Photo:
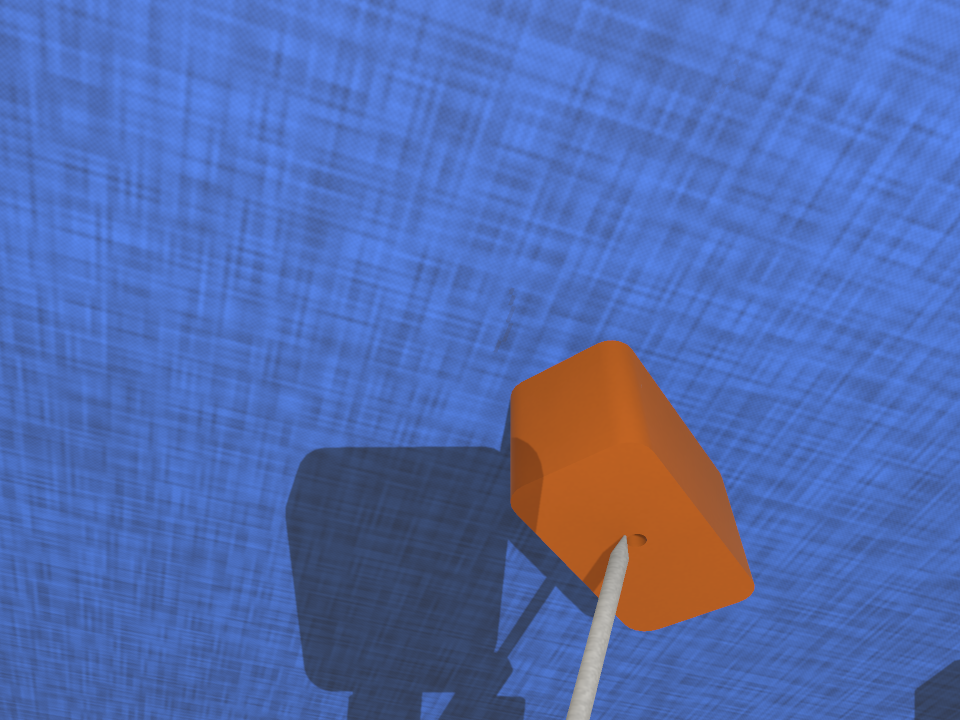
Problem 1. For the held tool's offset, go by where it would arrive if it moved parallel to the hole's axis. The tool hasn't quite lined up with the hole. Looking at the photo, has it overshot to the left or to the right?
It has overshot to the left.

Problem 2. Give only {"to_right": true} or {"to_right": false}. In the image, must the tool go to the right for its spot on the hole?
{"to_right": true}

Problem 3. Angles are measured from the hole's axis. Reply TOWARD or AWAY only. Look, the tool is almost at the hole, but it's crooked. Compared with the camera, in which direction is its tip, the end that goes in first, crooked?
AWAY

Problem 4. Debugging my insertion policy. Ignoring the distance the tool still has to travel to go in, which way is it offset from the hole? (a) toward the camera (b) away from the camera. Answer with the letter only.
a

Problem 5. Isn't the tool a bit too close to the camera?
Yes

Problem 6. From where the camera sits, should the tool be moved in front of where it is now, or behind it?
behind

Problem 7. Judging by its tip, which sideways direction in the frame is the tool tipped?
Right

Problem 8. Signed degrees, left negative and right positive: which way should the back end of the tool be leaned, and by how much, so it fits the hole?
+17°
